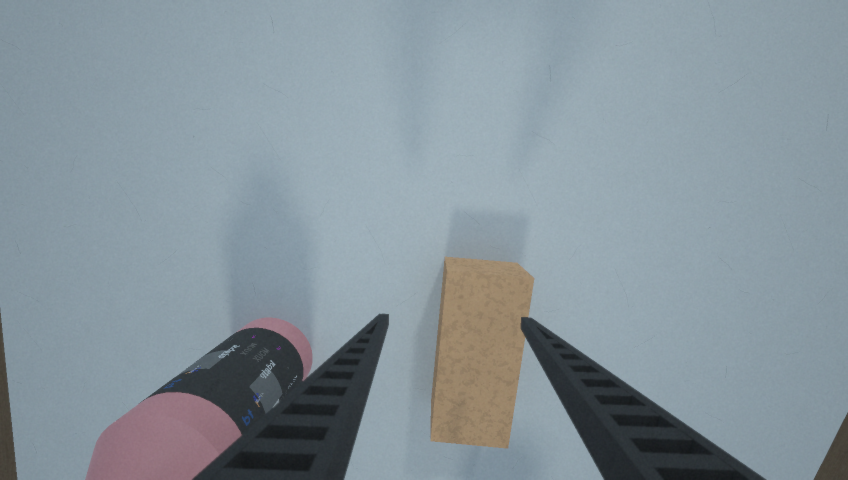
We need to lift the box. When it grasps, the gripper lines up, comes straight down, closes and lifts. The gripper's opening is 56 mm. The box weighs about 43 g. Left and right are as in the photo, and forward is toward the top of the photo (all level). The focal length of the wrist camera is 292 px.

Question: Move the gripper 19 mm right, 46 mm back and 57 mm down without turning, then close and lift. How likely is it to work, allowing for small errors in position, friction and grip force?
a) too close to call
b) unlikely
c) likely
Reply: c

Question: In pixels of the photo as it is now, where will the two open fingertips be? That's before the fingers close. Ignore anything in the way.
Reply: [432, 346] and [519, 348]

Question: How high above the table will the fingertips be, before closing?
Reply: 13 mm
